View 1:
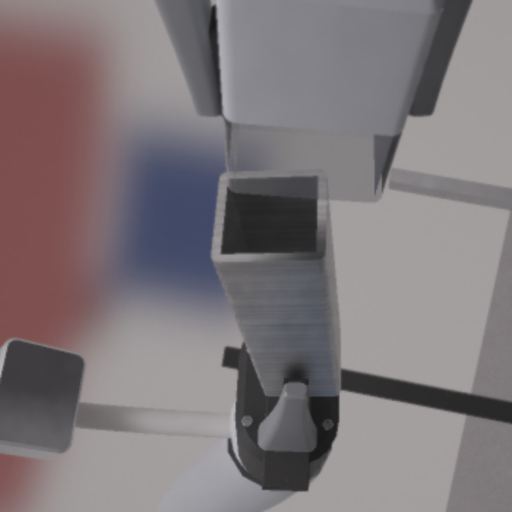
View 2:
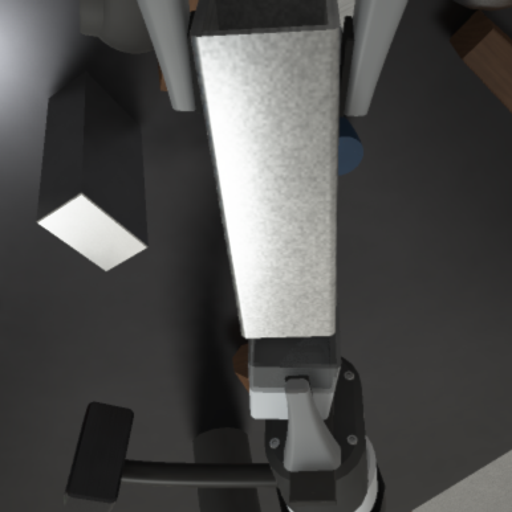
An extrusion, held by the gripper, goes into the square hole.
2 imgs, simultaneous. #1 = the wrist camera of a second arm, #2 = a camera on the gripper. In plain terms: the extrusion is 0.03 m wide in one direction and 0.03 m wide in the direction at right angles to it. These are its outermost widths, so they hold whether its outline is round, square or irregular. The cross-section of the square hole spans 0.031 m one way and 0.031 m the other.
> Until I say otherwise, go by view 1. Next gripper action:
Tilt the extrusion's rear end 10 degrees to the left and 5 degrees away from the viewer, pivoting on its tip. Move the extrusion 7 mm to the right and 4 mm away from the viewer. Then slide it straight in.
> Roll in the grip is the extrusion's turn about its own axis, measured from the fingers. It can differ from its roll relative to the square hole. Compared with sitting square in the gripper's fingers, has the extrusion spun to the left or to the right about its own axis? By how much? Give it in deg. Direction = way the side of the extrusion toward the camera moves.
0 degrees
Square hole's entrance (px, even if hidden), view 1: (307, 134)
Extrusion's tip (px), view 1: (270, 214)
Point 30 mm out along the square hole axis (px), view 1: (298, 207)
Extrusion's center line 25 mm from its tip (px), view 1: (282, 265)
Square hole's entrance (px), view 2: (294, 327)
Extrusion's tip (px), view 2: (288, 302)
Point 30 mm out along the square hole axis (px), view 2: (298, 282)
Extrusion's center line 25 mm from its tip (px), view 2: (284, 245)
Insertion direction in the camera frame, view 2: [-0.03, 0.52, 0.85]
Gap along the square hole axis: 29 mm
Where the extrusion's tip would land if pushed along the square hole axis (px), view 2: (285, 344)
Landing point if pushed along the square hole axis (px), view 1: (274, 143)
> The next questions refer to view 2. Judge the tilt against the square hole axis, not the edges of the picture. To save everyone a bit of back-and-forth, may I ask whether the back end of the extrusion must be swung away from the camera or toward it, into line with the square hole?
Toward
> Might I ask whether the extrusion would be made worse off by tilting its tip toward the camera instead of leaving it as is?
Yes
